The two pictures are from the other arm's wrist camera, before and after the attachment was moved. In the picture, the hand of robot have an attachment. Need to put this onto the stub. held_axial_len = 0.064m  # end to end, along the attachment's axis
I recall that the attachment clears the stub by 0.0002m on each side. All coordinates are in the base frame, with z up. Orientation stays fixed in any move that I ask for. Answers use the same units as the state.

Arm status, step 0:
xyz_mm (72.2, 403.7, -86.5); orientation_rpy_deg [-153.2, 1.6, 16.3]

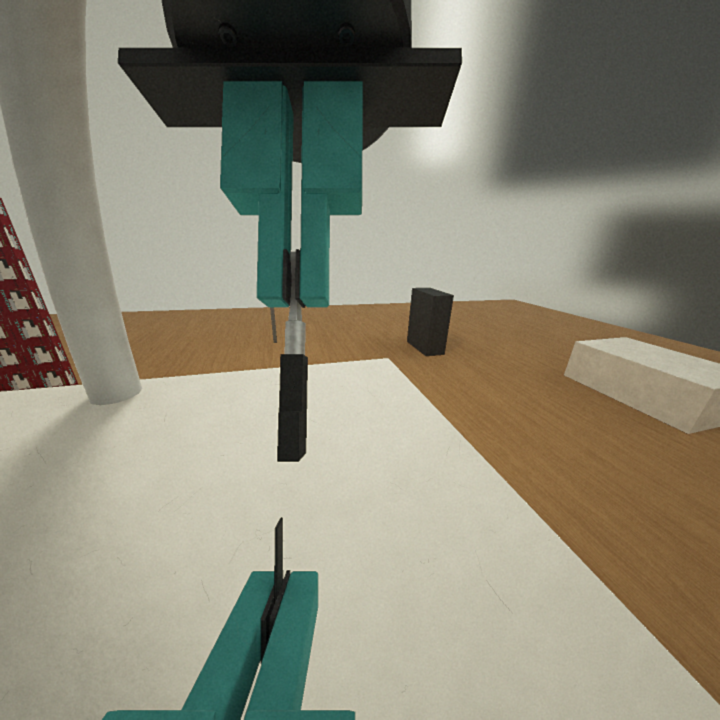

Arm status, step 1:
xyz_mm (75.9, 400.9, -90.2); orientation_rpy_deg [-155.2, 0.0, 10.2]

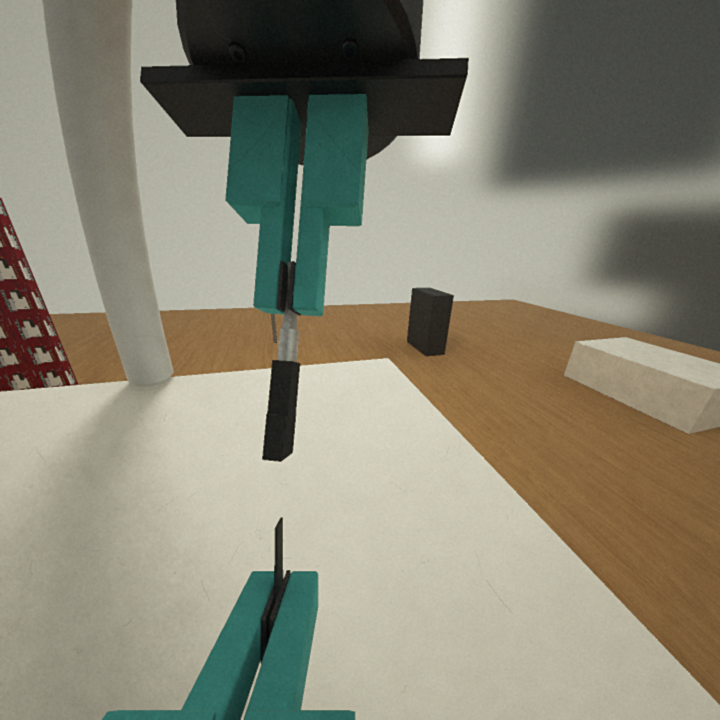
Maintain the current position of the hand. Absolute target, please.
(75.9, 400.9, -90.2)
